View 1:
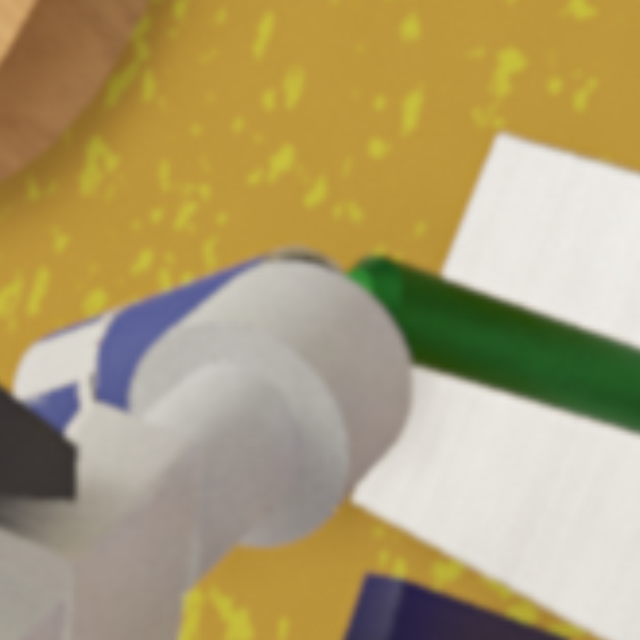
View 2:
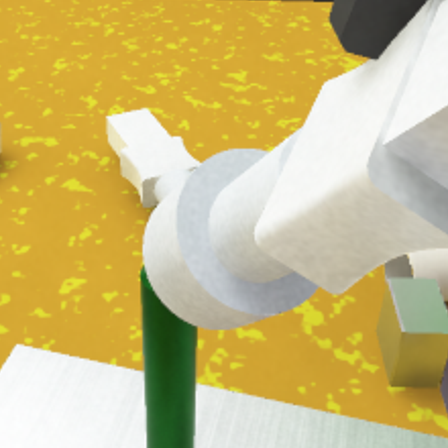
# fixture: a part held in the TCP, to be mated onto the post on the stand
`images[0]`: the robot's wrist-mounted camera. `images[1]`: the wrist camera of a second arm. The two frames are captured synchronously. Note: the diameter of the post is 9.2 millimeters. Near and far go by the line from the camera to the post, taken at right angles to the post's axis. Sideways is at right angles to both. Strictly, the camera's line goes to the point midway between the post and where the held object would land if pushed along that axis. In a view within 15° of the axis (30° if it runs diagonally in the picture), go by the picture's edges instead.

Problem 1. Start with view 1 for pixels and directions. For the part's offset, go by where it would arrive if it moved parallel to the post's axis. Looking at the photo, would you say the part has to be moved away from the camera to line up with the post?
Yes
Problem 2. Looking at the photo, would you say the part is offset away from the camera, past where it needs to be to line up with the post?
No
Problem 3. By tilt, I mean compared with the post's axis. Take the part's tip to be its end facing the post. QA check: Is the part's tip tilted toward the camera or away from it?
The tip is tilted 29.5° away from the camera.
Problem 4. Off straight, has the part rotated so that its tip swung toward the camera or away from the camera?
Away from the camera
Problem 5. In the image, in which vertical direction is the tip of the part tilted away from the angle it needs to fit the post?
Up
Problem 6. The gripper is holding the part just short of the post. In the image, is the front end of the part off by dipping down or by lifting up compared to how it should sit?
up
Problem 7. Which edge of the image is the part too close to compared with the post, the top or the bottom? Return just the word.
bottom
